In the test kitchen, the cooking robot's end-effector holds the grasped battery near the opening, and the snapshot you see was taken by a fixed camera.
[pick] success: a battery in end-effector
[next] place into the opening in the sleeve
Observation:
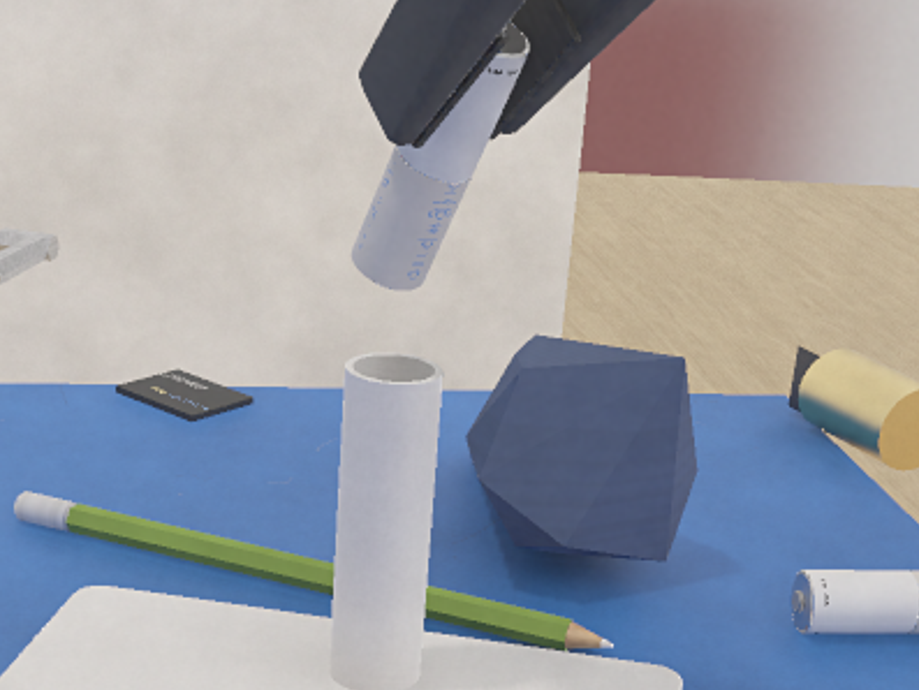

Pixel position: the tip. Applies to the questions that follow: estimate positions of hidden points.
(387, 266)
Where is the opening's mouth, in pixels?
(394, 368)
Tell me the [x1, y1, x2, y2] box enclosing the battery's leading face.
[350, 241, 423, 292]
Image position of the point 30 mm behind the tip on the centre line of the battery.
(446, 131)
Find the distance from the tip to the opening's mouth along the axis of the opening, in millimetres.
18 mm
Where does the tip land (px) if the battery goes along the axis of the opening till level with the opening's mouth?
(381, 362)
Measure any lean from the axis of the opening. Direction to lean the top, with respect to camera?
Away from the camera.
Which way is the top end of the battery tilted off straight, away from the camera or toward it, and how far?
Toward the camera, 20 degrees
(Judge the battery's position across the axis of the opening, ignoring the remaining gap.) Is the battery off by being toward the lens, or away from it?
Away from the lens, 3 mm.
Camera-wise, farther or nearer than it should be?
Farther
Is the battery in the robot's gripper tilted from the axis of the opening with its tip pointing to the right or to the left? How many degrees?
left, 17°
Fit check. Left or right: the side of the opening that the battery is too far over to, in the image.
Left
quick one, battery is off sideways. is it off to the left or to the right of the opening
to the left
